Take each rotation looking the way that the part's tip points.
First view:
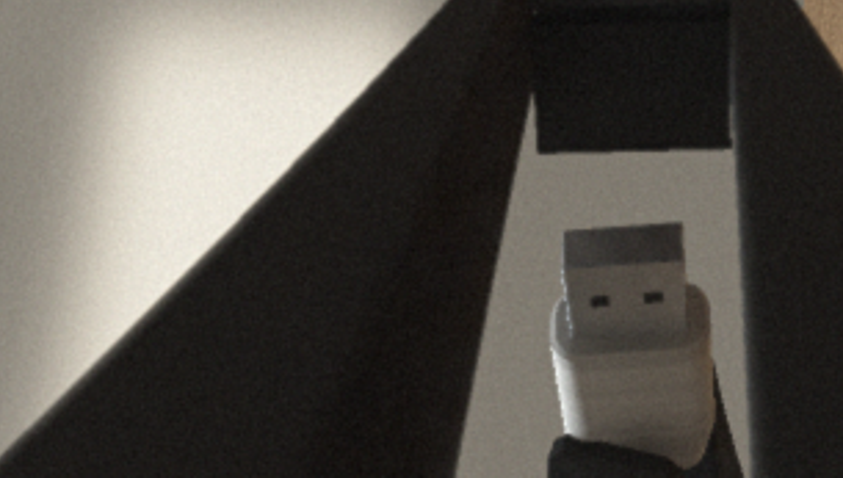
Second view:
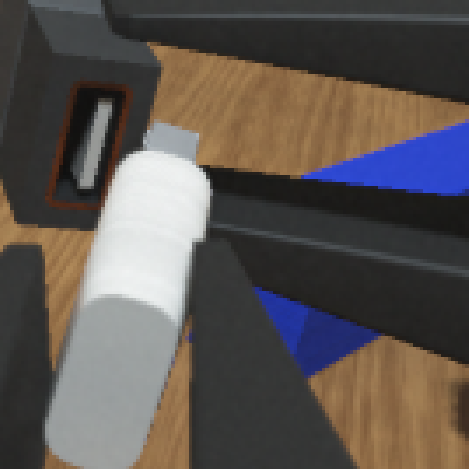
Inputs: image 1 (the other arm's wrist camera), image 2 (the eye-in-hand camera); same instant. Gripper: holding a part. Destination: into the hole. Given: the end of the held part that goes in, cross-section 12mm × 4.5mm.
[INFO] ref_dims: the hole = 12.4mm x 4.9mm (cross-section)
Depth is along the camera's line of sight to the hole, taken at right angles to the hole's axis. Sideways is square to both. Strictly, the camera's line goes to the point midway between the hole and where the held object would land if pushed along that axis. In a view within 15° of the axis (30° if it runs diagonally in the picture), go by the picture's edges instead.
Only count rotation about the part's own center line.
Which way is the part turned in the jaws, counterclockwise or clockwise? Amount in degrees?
Clockwise, 18.1°
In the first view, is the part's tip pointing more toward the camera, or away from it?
Toward
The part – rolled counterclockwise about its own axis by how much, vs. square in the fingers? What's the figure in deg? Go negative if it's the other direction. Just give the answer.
-18.1
